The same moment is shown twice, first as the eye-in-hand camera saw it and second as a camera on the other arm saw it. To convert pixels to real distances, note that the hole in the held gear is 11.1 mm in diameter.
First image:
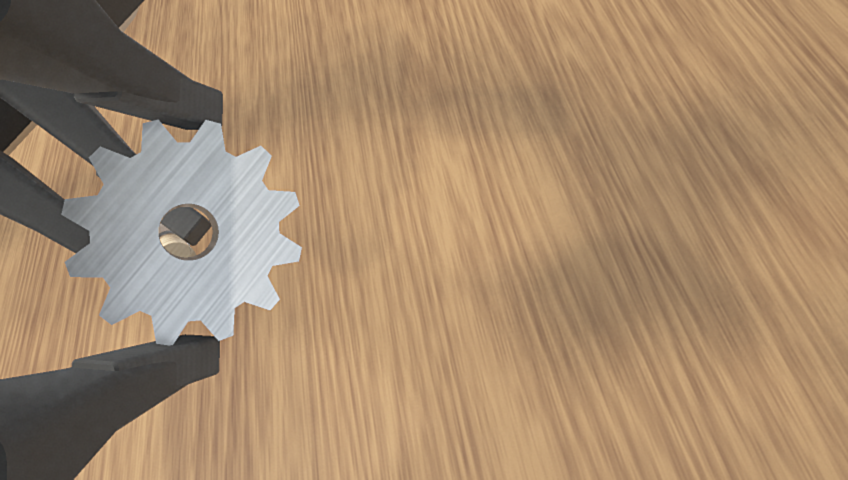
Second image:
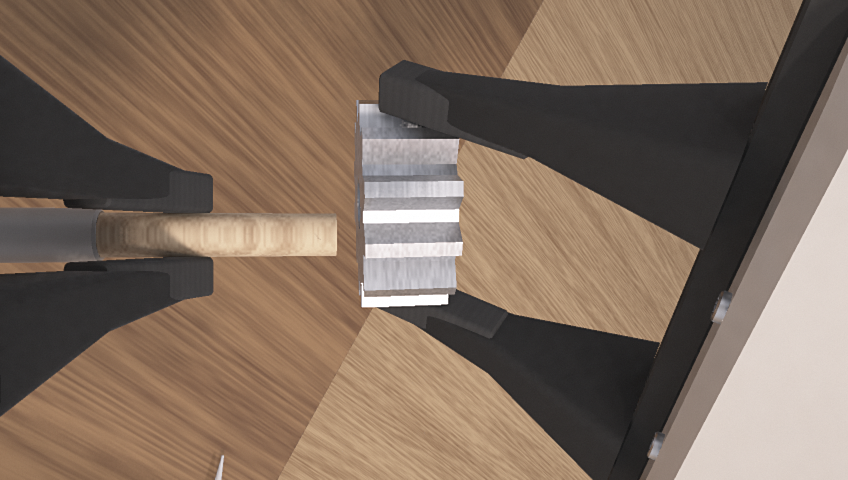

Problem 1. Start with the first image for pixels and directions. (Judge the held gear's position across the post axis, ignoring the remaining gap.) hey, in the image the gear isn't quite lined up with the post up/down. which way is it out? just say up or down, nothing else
up
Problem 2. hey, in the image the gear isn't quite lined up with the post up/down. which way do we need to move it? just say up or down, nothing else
down
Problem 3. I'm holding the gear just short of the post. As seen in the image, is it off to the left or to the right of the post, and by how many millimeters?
To the right, 1.9 mm
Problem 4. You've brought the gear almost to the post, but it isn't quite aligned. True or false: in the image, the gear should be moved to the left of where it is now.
True
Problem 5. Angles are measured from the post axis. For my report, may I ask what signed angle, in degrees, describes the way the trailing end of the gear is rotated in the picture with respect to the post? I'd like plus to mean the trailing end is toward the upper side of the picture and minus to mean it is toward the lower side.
+2.3°
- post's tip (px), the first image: (176, 262)
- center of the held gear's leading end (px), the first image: (185, 232)
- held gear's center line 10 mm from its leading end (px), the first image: (187, 232)
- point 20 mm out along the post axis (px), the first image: (180, 270)
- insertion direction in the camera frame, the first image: [-0.38, -0.05, 0.92]
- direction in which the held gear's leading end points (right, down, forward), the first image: [-0.37, -0.01, 0.93]
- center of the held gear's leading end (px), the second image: (358, 203)
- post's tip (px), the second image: (335, 234)
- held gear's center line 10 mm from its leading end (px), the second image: (405, 202)
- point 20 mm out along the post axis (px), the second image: (426, 234)
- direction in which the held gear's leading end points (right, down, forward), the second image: [-0.99, 0.02, -0.15]
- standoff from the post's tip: 4.7 mm
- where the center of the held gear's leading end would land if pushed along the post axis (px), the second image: (336, 203)
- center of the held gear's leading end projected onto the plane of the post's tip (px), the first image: (184, 231)
